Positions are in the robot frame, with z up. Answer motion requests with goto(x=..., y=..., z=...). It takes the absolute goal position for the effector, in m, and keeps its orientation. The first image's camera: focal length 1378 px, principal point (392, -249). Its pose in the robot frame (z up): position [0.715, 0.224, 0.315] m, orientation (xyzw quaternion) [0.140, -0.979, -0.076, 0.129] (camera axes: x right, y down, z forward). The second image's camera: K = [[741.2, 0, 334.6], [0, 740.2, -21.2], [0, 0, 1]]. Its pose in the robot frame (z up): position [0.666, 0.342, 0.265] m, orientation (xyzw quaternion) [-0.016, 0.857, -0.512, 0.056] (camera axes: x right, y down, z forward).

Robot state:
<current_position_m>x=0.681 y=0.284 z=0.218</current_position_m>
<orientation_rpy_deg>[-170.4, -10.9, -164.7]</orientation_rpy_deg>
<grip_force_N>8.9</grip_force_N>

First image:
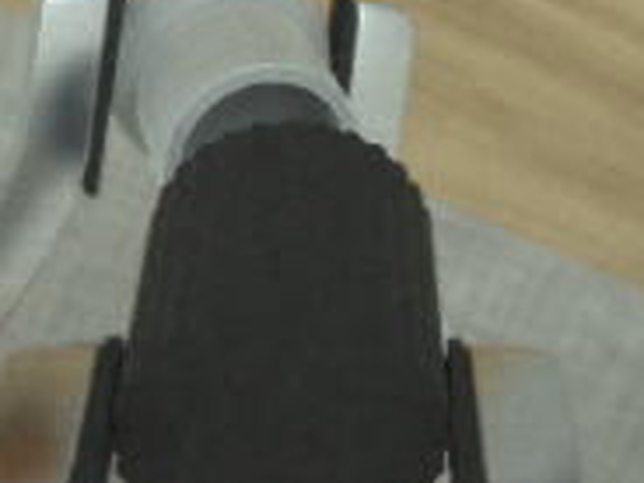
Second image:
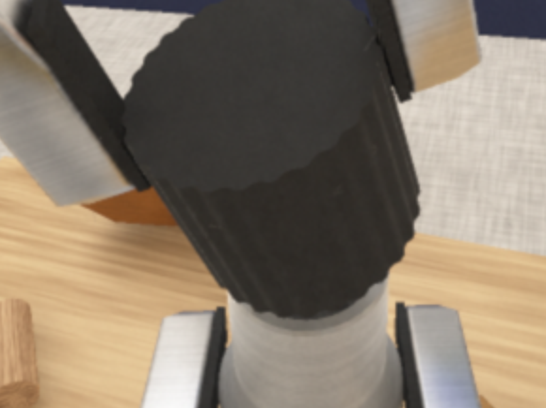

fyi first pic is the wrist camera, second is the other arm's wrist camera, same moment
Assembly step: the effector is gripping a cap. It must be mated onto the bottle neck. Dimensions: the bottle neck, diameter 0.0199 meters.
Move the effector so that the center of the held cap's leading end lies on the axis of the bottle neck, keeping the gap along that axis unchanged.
goto(x=0.682, y=0.282, z=0.218)
